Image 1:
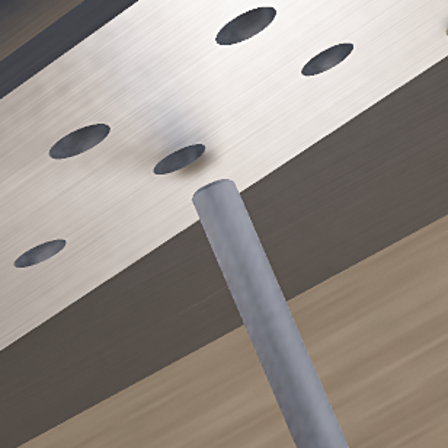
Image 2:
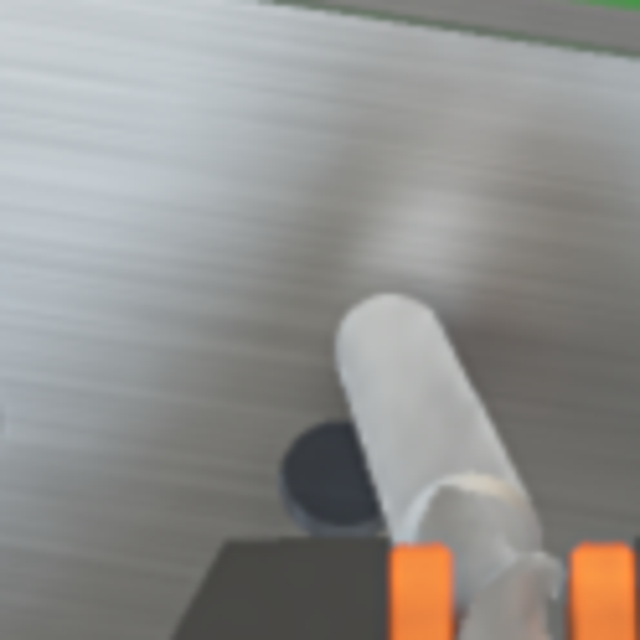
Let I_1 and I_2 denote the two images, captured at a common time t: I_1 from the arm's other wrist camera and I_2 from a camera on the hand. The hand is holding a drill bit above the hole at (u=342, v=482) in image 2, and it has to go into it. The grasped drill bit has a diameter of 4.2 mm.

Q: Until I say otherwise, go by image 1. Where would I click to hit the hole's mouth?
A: [179, 159]
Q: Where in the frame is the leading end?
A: [211, 186]
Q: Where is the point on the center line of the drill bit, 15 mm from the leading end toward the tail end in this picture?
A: [276, 339]
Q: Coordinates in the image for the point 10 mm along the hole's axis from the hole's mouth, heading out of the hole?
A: [230, 259]
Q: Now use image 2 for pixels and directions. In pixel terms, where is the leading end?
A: [389, 346]
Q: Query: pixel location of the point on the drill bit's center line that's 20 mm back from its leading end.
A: [442, 477]
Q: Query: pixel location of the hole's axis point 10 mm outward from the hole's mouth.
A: [333, 562]
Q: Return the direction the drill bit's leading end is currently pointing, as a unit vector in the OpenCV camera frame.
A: [-0.09, -0.10, 0.99]
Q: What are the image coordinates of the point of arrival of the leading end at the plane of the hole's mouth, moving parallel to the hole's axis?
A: [389, 335]
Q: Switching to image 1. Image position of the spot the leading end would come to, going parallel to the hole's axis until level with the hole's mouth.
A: [202, 170]
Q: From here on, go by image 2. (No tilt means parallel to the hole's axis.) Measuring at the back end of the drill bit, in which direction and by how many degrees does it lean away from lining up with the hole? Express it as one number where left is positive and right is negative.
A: -6°
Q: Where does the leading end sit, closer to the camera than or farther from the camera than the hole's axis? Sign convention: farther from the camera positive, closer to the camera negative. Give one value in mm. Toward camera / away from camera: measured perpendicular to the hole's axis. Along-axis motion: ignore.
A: -6.0
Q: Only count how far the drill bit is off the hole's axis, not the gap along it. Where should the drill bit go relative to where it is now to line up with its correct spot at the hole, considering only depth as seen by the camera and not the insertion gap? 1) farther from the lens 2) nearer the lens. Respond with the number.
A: 1
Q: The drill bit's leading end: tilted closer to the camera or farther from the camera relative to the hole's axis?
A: farther
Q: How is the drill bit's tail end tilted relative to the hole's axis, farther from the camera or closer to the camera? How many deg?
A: 3° closer
